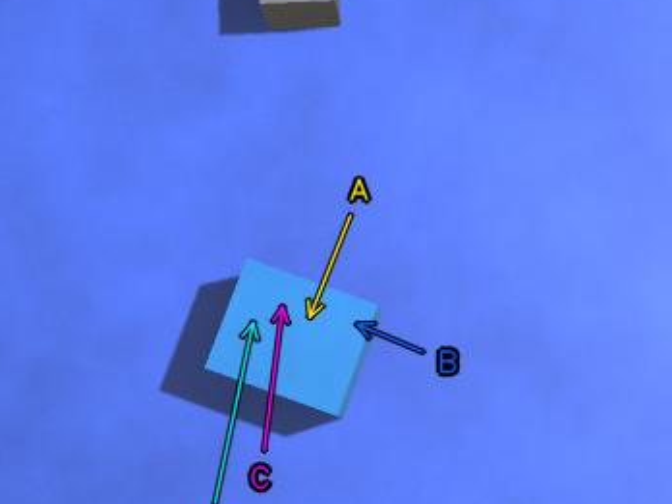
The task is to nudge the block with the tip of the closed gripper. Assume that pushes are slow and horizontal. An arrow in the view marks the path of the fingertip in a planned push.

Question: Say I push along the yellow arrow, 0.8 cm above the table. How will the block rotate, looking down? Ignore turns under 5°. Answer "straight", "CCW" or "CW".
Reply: straight
